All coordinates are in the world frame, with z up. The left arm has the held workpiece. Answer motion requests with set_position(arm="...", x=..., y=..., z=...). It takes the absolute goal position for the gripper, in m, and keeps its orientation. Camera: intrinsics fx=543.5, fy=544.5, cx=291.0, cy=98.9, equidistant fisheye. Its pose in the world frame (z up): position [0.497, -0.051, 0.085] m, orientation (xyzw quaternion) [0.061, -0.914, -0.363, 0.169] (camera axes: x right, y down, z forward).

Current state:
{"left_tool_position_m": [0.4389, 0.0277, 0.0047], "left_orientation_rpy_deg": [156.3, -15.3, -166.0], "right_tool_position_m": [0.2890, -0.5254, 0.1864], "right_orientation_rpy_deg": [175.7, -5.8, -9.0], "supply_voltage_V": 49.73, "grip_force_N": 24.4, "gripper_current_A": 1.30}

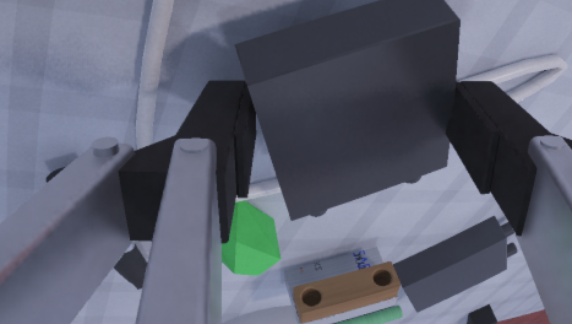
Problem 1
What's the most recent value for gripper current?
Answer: 1.30 A
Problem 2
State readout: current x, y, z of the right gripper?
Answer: [0.2890, -0.5254, 0.1864]
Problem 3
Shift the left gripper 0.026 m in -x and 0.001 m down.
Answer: set_position(arm="left", x=0.4129, y=0.0277, z=0.0037)
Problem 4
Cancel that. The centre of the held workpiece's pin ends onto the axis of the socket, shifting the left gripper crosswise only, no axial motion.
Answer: set_position(arm="left", x=0.4387, y=0.0276, z=0.0047)
